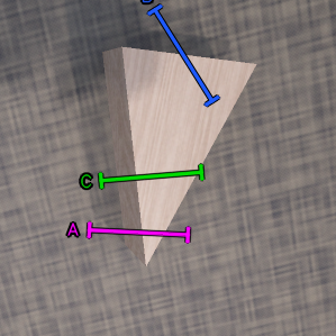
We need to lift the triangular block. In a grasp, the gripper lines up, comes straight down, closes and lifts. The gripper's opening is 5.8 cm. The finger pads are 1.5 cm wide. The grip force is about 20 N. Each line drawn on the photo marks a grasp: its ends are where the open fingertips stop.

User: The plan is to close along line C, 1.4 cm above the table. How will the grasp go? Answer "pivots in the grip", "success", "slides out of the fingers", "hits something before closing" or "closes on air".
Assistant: success
